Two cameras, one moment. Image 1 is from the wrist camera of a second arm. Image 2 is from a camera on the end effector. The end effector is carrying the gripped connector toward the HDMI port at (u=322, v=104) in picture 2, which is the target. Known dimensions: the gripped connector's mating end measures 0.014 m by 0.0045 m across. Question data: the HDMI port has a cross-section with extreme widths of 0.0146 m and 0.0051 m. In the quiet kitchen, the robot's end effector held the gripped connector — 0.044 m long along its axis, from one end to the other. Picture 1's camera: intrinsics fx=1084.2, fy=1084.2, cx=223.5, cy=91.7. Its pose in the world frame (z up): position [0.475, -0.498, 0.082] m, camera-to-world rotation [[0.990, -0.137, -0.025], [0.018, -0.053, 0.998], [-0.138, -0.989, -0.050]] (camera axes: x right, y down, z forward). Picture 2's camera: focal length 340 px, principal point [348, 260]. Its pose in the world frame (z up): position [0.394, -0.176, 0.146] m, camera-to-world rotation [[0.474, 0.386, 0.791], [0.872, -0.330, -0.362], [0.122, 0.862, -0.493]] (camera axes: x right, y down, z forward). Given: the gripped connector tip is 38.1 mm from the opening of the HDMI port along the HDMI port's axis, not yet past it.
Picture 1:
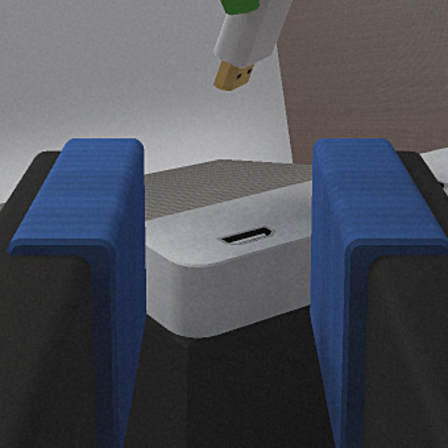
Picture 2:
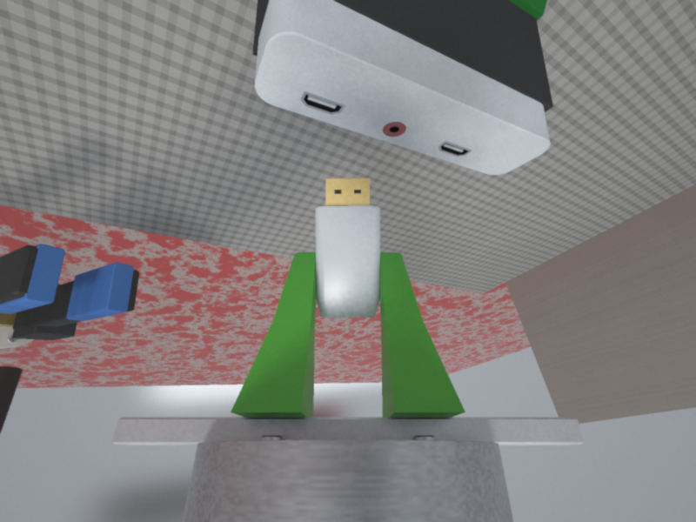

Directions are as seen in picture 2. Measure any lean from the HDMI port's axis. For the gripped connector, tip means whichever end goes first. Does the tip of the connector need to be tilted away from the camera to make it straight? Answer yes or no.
yes

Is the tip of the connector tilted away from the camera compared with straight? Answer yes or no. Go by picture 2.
no
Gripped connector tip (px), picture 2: [347, 179]

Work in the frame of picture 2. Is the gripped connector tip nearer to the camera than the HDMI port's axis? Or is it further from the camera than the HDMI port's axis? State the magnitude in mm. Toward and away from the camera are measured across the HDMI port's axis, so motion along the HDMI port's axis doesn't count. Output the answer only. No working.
11.5 mm nearer
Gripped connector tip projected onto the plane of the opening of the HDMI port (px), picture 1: [229, 215]
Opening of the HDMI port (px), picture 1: [248, 236]
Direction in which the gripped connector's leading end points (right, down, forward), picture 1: [-0.31, 0.86, 0.40]
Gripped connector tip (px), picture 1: [232, 83]
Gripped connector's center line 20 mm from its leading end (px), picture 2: [347, 241]
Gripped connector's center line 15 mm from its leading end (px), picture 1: [250, 34]
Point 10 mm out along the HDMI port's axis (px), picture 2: [321, 126]

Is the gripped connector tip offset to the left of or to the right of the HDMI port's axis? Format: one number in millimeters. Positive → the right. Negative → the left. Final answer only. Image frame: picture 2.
9.3
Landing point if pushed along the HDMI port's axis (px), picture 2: [347, 82]

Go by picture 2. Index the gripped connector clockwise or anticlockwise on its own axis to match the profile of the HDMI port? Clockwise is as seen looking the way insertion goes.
Clockwise

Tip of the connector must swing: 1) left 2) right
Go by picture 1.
2

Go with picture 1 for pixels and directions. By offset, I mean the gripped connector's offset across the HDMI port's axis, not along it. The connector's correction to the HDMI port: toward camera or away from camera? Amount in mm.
Toward camera, 13.8 mm.

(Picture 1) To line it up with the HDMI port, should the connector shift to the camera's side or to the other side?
the camera's side
